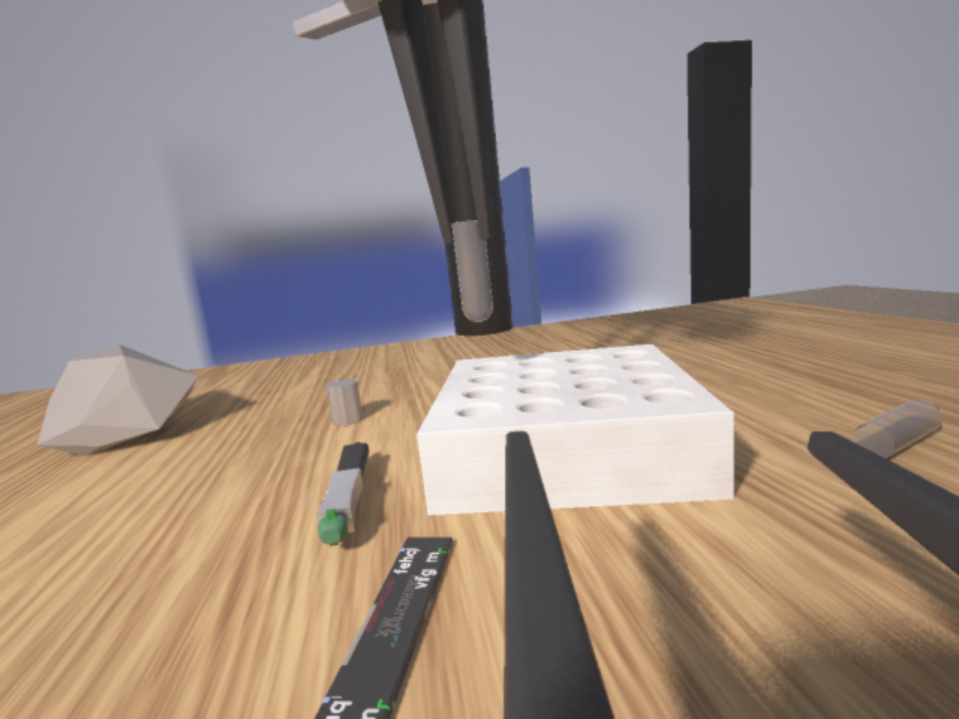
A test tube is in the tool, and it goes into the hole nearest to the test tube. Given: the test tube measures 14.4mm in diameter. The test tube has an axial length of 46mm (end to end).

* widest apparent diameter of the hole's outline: 34 px
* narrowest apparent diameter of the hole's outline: 9 px
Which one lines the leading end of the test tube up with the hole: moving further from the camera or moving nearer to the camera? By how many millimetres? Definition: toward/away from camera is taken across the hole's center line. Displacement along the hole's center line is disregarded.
Unclear from this view: somewhere between 8.0 mm nearer and 4.0 mm further. I'd look again from closer, or from another side.
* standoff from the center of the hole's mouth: 28.3 mm
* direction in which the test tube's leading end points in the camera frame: [0.12, 0.96, 0.27]
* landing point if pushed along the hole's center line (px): [485, 378]
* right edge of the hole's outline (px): [503, 376]
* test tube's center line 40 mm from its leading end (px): [469, 235]
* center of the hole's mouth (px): [486, 377]
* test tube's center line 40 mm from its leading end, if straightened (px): [470, 234]
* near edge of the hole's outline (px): [487, 382]
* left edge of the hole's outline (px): [469, 379]
